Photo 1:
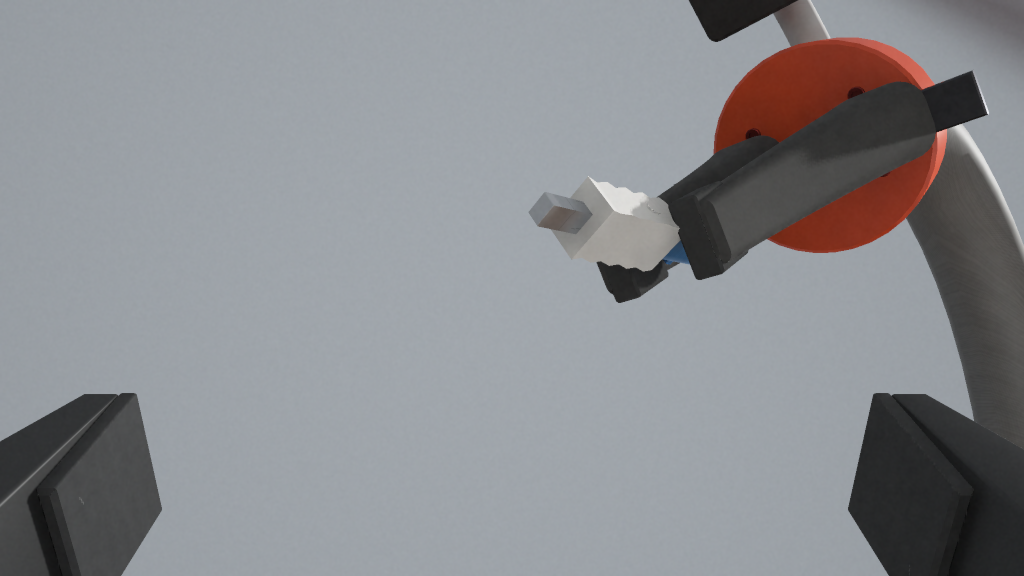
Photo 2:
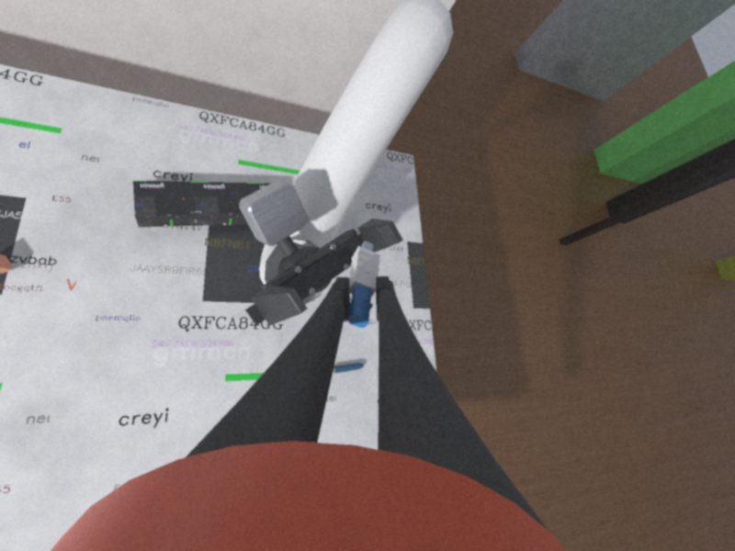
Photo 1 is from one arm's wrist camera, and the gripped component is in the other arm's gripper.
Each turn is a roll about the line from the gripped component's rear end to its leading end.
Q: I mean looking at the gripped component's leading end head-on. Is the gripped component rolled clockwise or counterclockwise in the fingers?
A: counterclockwise
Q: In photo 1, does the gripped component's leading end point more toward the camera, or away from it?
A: toward
